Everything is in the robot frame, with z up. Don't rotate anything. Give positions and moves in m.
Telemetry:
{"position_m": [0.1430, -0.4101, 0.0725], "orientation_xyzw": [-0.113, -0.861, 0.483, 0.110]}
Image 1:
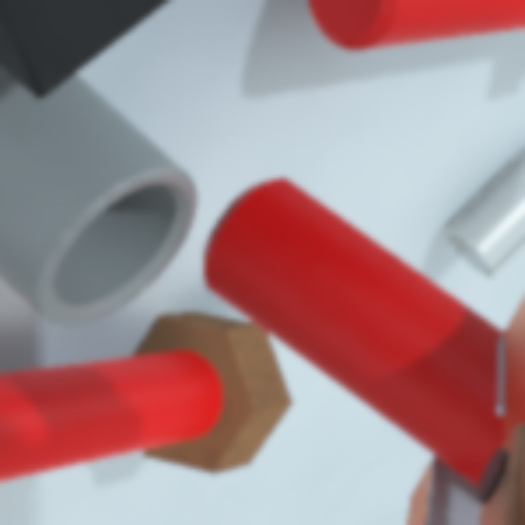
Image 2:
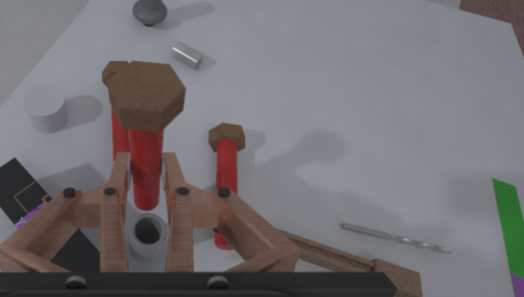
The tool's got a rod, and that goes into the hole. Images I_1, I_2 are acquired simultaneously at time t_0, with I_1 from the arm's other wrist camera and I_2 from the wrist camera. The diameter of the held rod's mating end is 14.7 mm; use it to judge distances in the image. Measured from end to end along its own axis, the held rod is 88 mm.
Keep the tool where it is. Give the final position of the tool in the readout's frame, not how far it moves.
[0.1430, -0.4101, 0.0725]
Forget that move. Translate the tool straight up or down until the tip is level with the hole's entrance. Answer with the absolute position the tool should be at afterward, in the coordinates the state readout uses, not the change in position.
[0.1430, -0.4101, 0.0717]
